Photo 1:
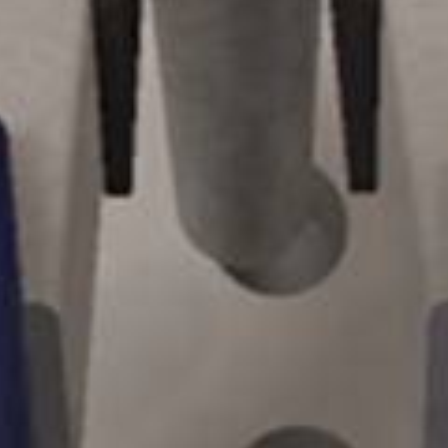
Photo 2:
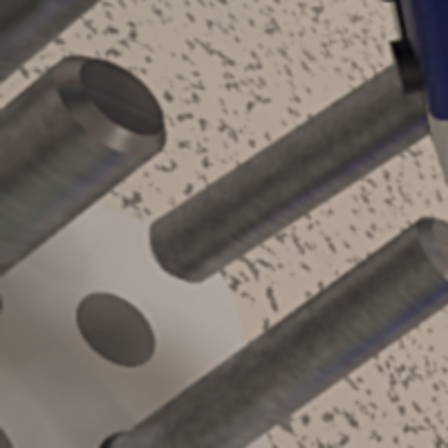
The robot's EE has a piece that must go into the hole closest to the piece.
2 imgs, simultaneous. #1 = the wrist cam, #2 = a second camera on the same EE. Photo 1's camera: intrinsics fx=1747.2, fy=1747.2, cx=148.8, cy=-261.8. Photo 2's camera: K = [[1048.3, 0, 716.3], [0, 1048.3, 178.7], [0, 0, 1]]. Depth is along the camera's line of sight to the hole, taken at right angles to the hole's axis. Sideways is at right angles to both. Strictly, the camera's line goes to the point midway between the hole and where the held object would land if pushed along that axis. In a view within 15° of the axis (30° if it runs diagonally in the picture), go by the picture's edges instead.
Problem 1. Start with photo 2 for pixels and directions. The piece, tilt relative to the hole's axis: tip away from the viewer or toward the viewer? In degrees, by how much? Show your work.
Tip at x=172, y=255
30 mm back along its center line: x=376, y=121
If it were straight, that would be at x=361, y=111
The difference has a component of 6.4 px away from the viewer
At about 3.45 px/mm, that's 6.4 / 3.45 = 1.9 mm
Its back end leans asin(1.9 / 30) = 4° that way, so its tip points toward the viewer
So: toward, 4°
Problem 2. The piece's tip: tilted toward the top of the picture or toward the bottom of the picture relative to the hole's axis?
up
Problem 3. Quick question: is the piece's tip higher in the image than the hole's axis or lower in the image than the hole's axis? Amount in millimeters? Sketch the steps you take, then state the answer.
Tip at x=172, y=255, hole at x=117, y=329
Gap along the axis ≈ 11.8 mm
Pushed straight in, it lands at x=102, y=308
Its miss has a component of 25.1 px toward the top of the picture
Scale that way ≈ 8.55 px/mm
Offset = 25.1 / 8.55 = 2.9 mm
So: higher, 2.9 mm
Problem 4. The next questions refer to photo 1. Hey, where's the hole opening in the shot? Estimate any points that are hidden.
x=276, y=223
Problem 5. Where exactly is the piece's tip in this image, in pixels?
x=242, y=205
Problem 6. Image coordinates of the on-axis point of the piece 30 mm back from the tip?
x=236, y=13
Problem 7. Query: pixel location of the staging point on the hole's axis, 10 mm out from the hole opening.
x=278, y=187
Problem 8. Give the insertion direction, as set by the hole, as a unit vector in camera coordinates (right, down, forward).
[0.05, 0.49, 0.87]
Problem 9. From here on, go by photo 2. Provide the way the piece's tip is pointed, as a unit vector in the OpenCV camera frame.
[-0.84, 0.53, 0.10]
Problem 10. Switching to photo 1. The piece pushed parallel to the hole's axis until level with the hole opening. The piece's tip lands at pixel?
x=243, y=246
